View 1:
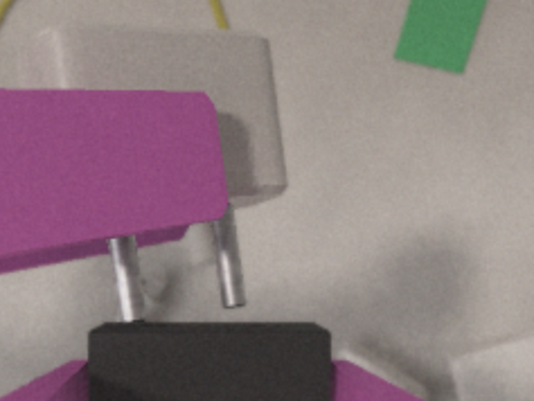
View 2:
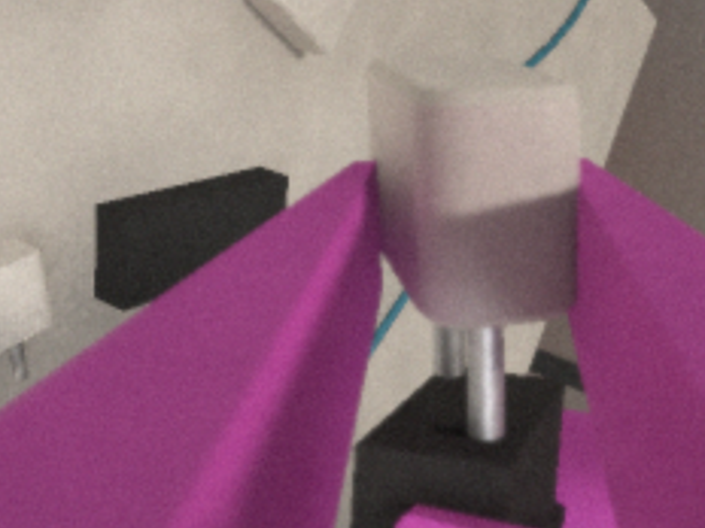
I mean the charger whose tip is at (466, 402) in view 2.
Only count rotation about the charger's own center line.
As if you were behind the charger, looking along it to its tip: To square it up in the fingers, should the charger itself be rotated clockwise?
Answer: Yes
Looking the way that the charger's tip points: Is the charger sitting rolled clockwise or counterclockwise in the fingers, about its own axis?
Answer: Counterclockwise
